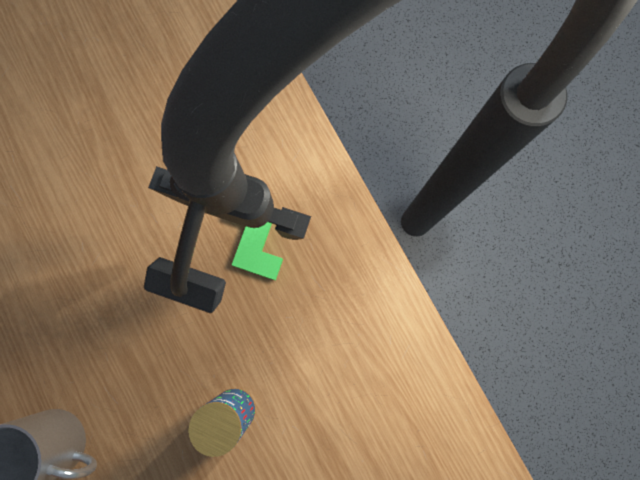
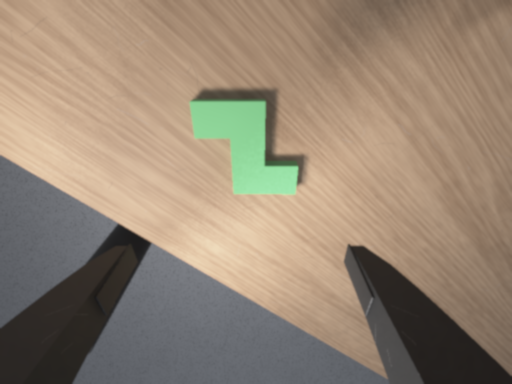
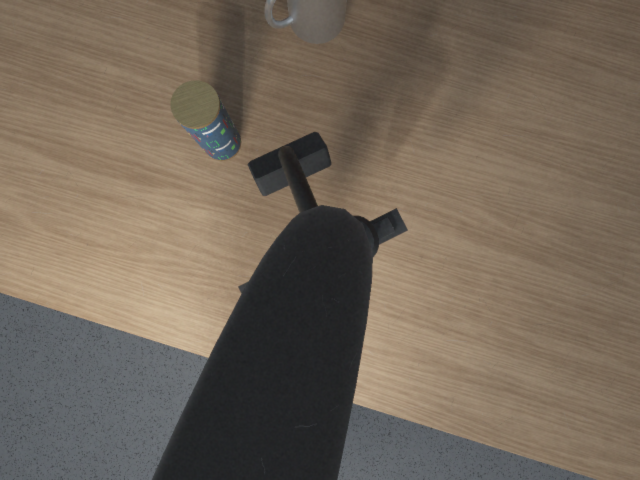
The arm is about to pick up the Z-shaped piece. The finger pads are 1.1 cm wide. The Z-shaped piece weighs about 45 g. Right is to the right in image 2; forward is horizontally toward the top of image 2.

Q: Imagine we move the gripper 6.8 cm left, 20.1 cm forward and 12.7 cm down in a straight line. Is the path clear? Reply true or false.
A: false
